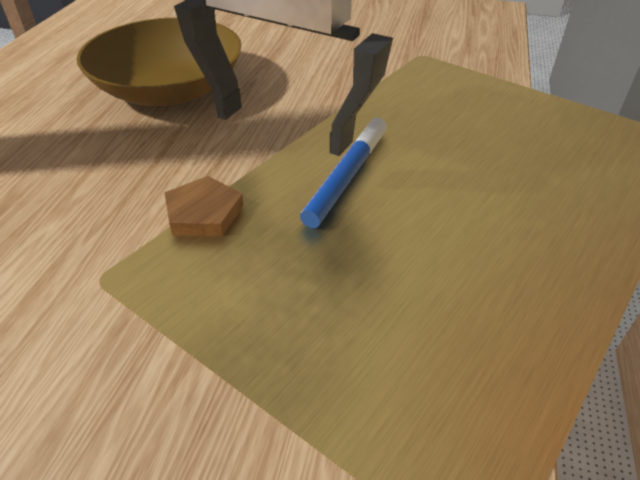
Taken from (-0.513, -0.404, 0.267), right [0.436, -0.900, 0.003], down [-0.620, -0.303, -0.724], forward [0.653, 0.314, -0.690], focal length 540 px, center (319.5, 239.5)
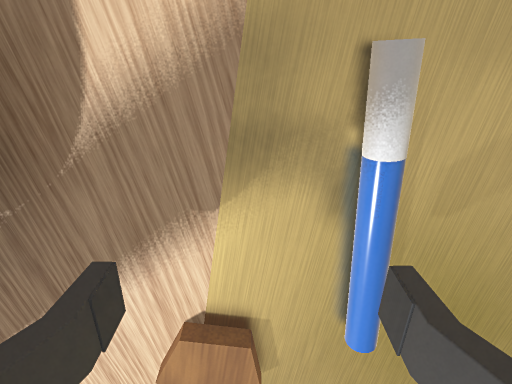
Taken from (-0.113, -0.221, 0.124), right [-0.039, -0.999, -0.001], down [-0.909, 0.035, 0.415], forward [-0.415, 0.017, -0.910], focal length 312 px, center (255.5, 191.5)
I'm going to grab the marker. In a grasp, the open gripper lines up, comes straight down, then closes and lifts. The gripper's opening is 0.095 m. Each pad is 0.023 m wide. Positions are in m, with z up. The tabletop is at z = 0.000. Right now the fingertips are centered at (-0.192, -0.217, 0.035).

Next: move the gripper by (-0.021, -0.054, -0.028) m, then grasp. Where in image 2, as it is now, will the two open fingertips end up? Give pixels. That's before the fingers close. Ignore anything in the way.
(268, 276) and (470, 278)

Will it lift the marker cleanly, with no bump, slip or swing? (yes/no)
yes

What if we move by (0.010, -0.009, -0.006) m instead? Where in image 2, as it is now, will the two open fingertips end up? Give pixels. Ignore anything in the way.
(146, 253) and (406, 257)

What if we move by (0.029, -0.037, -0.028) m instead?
(224, 180) and (459, 184)
